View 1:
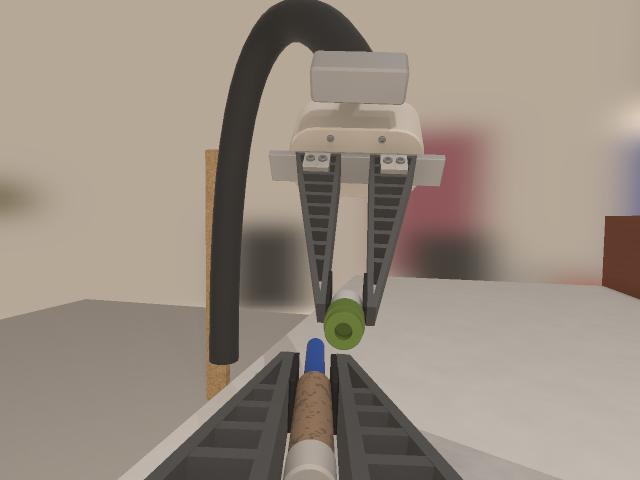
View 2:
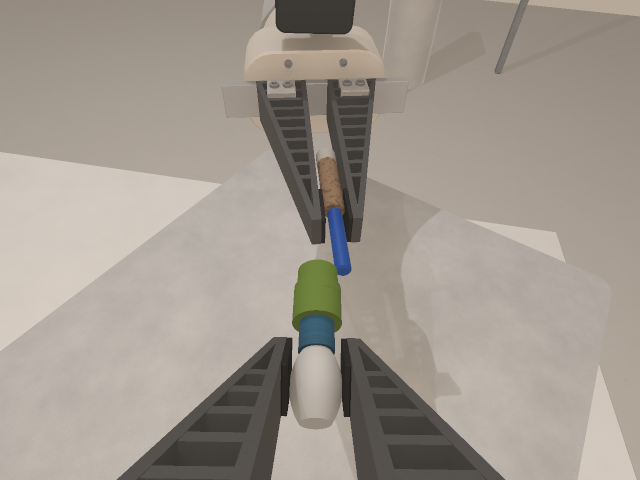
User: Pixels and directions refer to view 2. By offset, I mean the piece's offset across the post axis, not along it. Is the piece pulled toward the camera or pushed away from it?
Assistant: pulled

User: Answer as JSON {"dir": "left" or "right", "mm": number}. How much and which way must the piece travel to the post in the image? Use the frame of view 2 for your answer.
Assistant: {"dir": "right", "mm": 9.9}

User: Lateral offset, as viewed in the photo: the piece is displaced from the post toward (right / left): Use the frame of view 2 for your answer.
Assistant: Left

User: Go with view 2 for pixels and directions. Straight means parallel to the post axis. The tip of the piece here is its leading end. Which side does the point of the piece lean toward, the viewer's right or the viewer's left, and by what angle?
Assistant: The viewer's right, 5°
